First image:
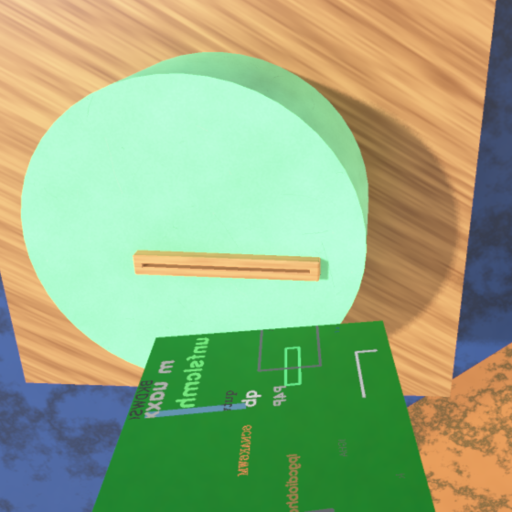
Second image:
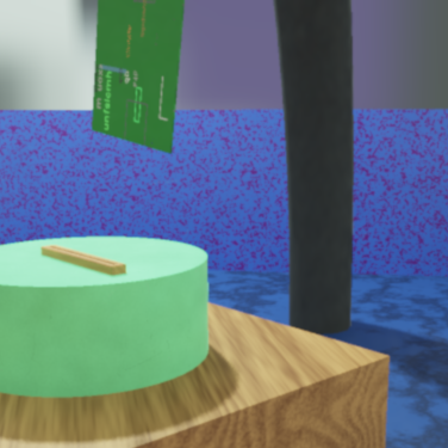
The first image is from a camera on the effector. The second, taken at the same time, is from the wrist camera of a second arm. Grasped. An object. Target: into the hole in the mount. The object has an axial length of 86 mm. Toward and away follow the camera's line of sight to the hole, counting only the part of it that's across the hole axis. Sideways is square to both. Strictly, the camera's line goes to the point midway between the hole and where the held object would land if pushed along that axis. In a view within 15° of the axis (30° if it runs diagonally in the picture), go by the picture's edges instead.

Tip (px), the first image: [272, 329]
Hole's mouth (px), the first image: [226, 268]
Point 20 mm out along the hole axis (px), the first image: [209, 302]
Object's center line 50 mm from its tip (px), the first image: [265, 506]
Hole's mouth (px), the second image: [80, 254]
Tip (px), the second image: [129, 141]
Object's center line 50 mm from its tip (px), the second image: [138, 8]
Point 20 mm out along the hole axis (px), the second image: [78, 207]
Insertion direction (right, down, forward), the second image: [0.00, 0.97, 0.23]
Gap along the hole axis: 48 mm
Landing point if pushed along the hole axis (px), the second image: [133, 259]
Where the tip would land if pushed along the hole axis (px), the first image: [298, 240]

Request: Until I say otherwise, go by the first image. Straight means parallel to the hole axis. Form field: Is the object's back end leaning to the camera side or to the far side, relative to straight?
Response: The back end leans 4° to the camera side.

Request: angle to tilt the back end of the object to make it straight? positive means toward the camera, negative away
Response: -4°

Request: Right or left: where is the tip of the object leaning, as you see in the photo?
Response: left

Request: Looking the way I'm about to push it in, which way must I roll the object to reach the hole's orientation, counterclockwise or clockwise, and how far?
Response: Clockwise, 2°.

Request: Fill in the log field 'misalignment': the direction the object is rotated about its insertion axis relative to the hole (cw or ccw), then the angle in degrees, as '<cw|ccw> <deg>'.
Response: ccw 2

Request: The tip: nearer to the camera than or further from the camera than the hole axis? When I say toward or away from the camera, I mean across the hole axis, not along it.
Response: Nearer

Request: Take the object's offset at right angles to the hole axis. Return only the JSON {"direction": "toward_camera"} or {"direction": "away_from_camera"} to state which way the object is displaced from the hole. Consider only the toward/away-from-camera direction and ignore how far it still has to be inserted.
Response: {"direction": "toward_camera"}

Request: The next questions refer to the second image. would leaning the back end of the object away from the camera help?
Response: yes

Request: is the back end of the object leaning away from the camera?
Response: no
